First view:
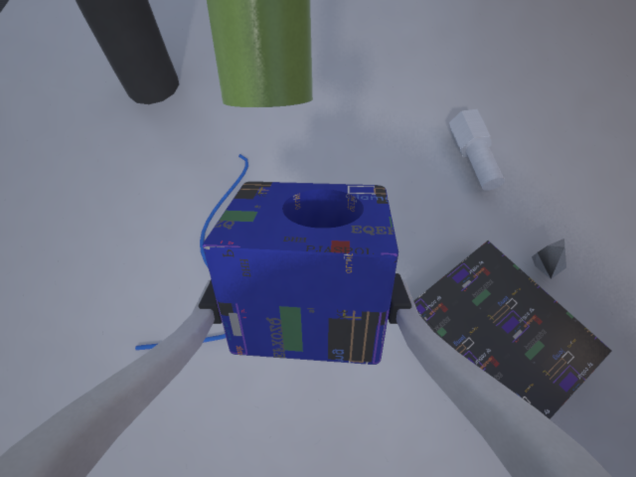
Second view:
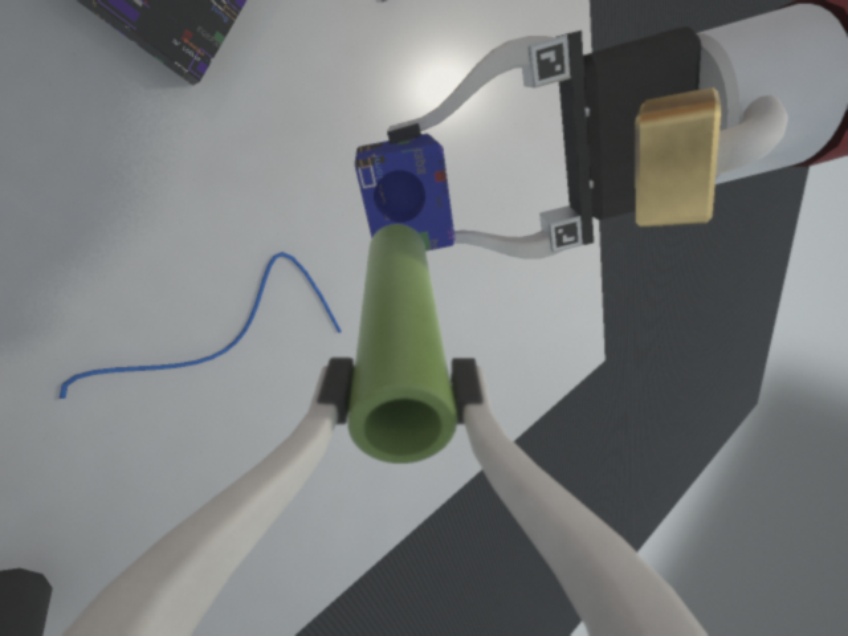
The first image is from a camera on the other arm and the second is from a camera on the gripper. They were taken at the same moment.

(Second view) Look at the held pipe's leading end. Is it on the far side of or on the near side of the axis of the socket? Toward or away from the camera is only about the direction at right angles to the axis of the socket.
far side
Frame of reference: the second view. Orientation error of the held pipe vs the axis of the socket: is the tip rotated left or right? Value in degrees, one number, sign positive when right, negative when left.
3
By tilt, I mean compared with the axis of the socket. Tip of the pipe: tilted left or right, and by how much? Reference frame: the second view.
Right by 3°
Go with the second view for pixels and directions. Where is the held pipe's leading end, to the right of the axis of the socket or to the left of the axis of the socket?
left
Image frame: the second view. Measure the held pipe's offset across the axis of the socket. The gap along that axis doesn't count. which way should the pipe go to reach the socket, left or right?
right
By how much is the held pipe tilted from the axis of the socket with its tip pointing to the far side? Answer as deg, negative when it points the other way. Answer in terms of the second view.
-1
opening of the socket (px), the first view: [322, 206]
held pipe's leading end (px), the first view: [268, 100]
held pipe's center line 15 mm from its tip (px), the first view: [262, 34]
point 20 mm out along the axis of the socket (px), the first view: [323, 140]
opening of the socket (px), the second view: [399, 197]
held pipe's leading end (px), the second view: [397, 251]
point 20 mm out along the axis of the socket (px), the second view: [402, 208]
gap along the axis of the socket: 28.6 mm
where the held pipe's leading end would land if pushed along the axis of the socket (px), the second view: [393, 230]
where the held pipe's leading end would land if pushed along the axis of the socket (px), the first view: [276, 196]
